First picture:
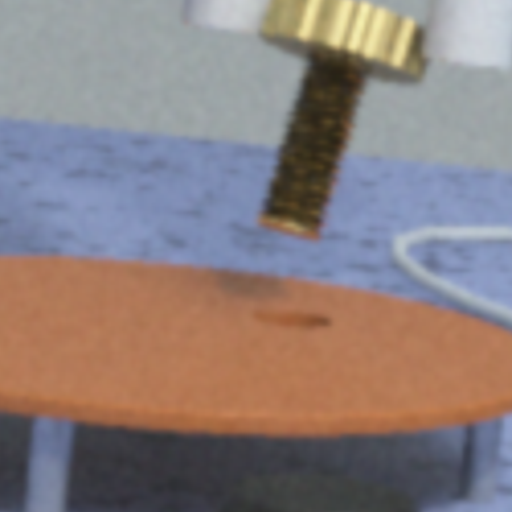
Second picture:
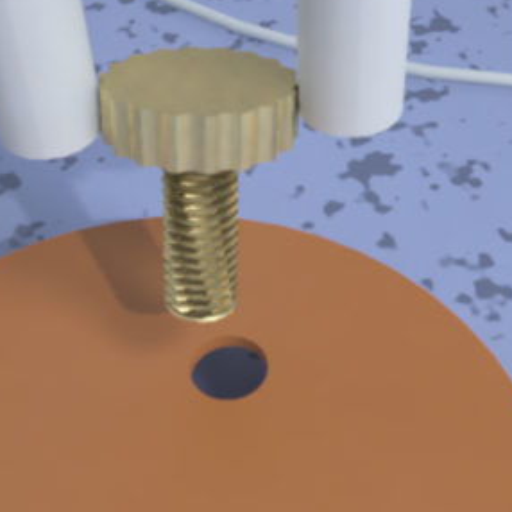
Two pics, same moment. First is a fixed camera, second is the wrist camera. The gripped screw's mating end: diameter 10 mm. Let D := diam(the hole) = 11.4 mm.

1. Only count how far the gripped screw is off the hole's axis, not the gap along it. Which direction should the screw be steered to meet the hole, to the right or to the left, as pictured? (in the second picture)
It should be steered to the right.
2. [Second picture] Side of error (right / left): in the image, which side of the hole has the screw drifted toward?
Left
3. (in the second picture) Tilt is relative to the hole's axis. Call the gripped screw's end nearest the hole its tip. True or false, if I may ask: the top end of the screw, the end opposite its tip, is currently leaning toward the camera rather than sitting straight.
False
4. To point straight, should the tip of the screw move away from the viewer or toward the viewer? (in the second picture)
away
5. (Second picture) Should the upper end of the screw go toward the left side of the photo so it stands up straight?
Yes
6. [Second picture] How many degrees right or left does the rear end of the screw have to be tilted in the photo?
6° left.
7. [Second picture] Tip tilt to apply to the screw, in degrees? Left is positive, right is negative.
-6°
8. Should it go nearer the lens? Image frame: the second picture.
Yes
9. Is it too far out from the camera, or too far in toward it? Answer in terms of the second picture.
Too far out from the camera, 3 mm.
